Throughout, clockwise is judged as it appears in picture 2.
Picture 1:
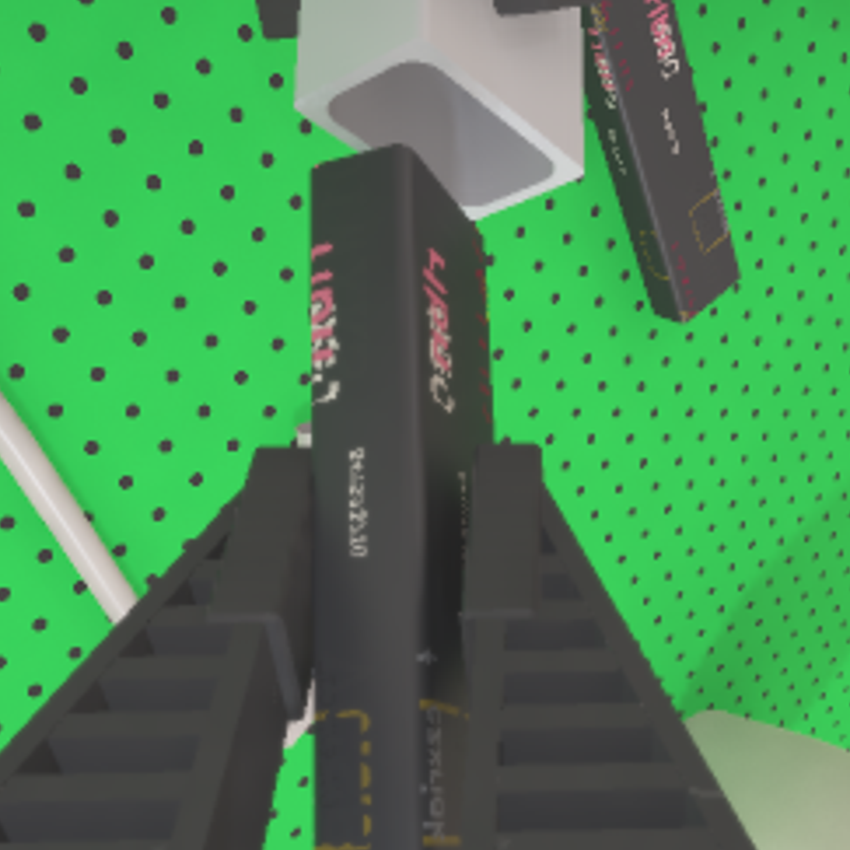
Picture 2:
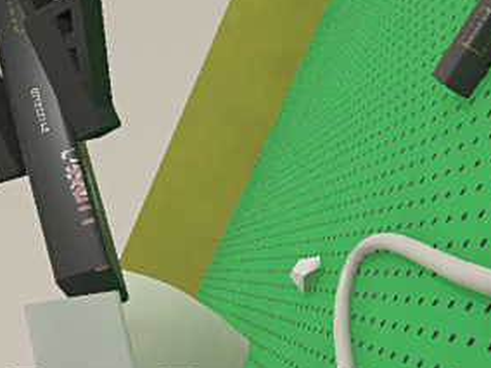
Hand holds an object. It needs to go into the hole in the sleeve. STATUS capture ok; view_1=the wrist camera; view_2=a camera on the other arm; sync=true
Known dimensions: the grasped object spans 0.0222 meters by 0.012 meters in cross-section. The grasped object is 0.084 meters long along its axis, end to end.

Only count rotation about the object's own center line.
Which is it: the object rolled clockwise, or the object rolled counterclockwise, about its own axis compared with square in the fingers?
clockwise

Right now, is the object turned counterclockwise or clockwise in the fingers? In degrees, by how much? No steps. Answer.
clockwise, 18.5 degrees
